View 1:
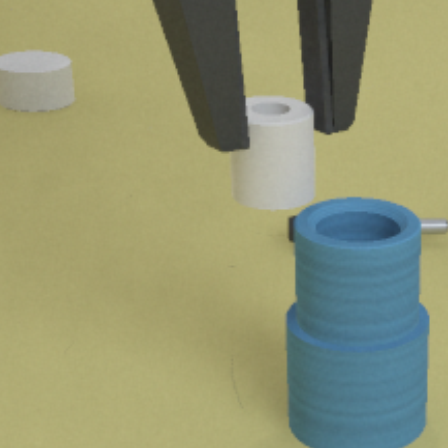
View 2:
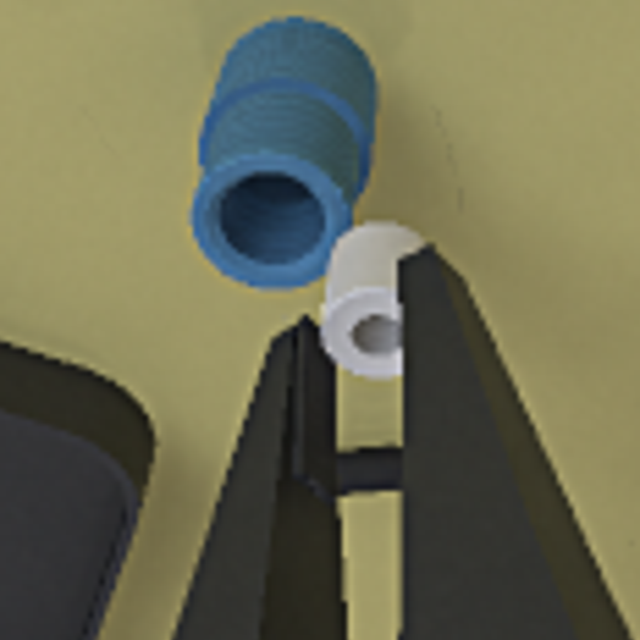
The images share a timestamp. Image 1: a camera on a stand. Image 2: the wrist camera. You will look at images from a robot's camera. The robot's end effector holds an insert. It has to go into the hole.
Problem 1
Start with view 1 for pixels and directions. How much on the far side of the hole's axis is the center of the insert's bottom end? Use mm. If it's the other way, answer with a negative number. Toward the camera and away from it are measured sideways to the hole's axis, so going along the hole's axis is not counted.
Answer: +7.1
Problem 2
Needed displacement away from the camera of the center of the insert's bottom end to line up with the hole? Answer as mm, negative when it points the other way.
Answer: -7.1
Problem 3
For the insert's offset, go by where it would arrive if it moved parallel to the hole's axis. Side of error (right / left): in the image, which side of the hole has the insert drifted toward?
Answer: Left
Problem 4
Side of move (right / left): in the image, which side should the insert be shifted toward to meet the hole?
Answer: Right
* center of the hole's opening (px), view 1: (358, 221)
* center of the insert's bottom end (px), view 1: (273, 193)
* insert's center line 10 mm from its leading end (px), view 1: (271, 142)
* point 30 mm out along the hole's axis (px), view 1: (358, 61)
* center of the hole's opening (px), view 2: (270, 225)
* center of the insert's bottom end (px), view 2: (382, 267)
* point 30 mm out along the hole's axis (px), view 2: (245, 353)
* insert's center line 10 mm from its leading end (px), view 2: (379, 308)
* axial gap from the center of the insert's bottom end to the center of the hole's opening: 2.3 mm
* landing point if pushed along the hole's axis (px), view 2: (382, 258)
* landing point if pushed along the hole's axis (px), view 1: (273, 205)
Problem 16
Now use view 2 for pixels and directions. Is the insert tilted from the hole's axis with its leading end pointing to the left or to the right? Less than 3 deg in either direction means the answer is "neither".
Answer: neither
